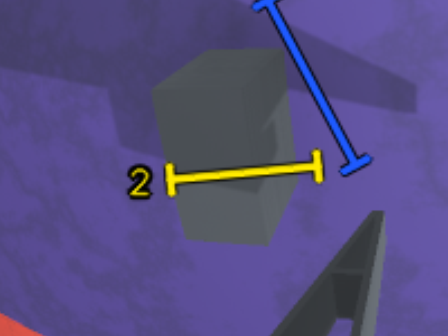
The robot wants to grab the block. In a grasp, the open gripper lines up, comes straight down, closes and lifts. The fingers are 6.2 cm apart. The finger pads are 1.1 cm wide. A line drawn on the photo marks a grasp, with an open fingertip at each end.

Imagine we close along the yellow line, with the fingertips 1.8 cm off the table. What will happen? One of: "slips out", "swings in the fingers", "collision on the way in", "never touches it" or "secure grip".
secure grip
